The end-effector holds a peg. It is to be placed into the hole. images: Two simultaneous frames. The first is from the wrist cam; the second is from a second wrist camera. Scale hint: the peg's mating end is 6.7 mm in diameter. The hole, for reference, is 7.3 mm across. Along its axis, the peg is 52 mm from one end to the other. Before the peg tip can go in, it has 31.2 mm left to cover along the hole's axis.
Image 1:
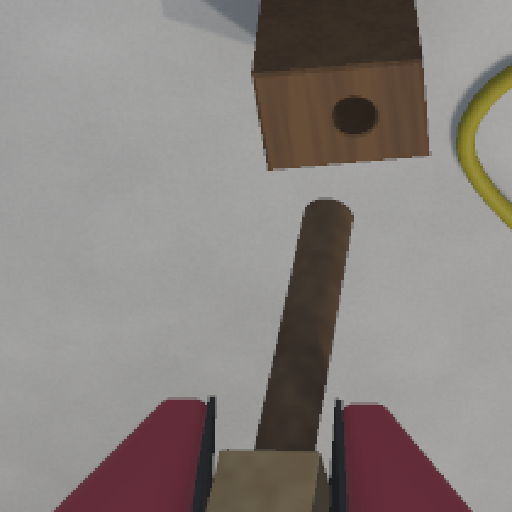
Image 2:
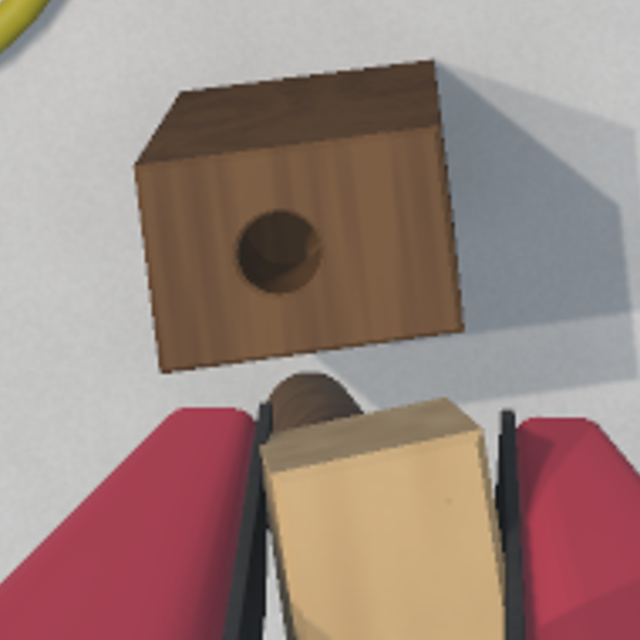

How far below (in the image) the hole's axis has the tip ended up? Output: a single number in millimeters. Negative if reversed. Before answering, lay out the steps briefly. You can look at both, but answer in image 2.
Tip at (307, 417), hole at (279, 254)
Gap along the axis ≈ 31.2 mm
Pushed straight in, it lands at (324, 304)
Its miss has a component of 51.6 px down in the image
Scale that way ≈ 11.18 px/mm
Offset = 51.6 / 11.18 = 4.6 mm
=> +4.6
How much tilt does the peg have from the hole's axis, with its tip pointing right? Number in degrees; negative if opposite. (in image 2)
-7
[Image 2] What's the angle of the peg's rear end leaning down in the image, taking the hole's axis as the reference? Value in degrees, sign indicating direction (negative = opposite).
-10
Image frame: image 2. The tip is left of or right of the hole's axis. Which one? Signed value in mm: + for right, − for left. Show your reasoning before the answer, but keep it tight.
Tip at (307, 417), hole at (279, 254)
Gap along the axis ≈ 31.2 mm
Pushed straight in, it lands at (324, 304)
Its miss has a component of 44.3 px right
Scale that way ≈ 11.41 px/mm
Offset = 44.3 / 11.41 = 3.9 mm
=> +3.9
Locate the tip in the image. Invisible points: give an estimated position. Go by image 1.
(329, 213)
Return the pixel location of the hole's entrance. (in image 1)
(354, 116)
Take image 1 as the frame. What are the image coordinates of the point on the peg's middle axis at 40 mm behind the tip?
(278, 485)
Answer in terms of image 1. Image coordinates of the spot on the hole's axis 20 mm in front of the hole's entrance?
(356, 191)
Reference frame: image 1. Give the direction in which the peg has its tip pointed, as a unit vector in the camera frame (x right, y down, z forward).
[0.10, -0.66, 0.75]
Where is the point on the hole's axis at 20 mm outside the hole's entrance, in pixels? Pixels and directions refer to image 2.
(264, 315)
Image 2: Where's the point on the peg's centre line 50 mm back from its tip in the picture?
(390, 552)
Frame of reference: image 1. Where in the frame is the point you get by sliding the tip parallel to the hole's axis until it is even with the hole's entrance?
(330, 92)
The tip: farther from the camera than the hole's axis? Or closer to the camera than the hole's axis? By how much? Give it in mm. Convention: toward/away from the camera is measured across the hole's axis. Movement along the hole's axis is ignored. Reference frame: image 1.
Closer, 4.7 mm
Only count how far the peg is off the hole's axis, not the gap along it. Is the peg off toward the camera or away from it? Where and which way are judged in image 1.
toward
